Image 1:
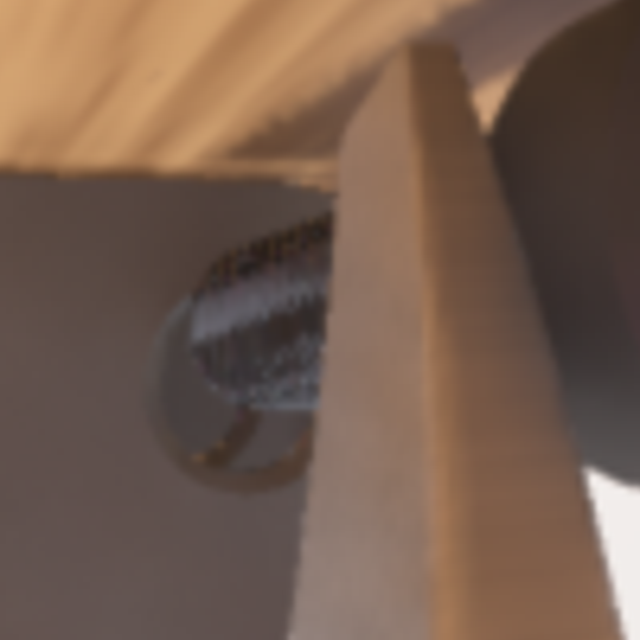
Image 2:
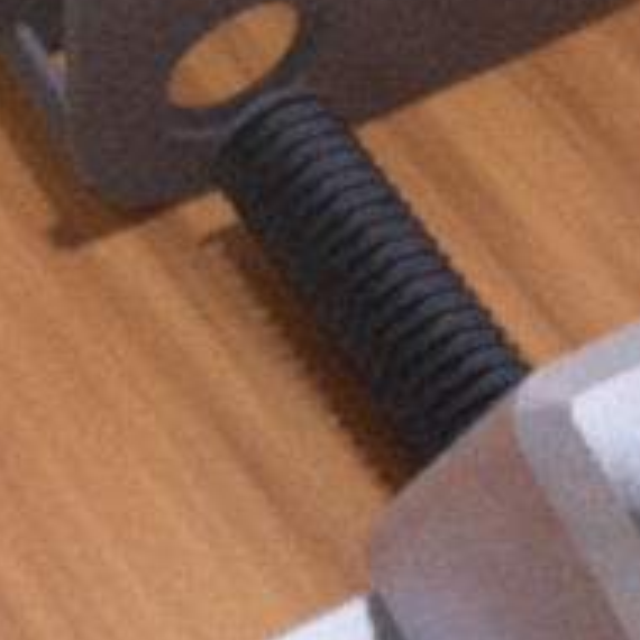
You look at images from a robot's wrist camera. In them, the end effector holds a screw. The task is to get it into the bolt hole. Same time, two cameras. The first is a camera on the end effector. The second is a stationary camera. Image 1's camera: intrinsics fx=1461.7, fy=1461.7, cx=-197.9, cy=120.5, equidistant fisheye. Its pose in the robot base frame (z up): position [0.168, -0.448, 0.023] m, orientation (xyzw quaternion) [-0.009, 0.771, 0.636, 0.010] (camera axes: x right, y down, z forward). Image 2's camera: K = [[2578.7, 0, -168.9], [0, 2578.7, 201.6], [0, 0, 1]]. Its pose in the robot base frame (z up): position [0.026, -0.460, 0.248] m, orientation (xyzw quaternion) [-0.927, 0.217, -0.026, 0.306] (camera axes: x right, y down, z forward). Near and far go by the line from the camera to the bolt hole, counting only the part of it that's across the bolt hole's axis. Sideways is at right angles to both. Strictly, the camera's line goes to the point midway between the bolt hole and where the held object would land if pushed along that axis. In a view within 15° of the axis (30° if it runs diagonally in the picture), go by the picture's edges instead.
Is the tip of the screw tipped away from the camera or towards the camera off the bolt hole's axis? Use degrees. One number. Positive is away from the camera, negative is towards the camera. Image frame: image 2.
0
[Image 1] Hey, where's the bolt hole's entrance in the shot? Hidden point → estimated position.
[248, 386]
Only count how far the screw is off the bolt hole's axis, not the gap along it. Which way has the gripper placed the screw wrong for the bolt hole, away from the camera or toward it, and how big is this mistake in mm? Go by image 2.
Away from the camera, 5.1 mm.
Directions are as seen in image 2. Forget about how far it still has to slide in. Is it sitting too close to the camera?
No
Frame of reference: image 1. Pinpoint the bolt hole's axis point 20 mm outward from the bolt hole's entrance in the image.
[318, 382]
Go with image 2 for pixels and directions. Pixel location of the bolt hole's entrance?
[244, 71]
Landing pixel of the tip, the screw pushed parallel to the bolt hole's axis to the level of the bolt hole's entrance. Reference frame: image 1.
[247, 329]
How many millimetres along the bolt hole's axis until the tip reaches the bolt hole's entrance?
5.2 mm
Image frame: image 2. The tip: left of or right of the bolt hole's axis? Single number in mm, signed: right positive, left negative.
-2.1
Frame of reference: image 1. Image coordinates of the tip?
[264, 326]
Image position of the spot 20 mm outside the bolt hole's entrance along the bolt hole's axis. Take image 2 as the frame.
[339, 200]
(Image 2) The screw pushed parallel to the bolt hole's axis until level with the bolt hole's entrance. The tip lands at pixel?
[242, 101]
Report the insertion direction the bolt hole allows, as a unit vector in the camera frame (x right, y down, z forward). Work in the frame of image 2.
[-0.42, -0.72, 0.56]
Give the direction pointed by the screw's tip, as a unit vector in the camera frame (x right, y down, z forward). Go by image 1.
[0.00, 0.19, 0.98]
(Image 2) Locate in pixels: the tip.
[266, 133]
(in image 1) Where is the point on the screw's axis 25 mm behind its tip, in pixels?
[361, 308]
